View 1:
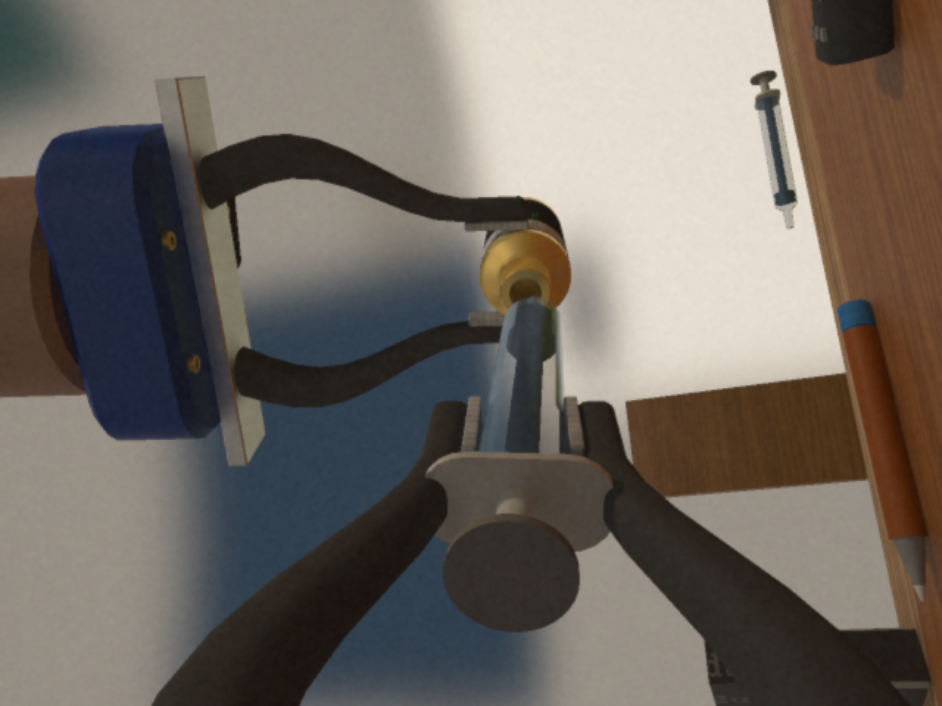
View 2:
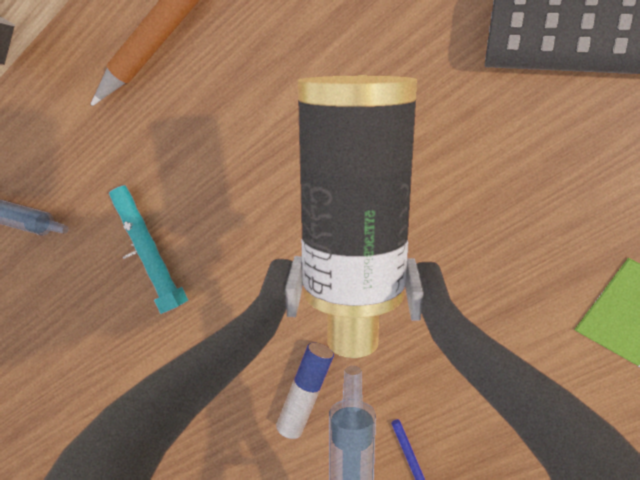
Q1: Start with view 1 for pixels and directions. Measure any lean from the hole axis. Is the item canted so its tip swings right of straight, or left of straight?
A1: Right
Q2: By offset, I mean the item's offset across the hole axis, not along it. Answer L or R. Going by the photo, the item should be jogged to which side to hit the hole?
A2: L
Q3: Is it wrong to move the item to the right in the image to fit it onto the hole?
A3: Yes
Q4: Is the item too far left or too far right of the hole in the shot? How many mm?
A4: Right, 2.2 mm
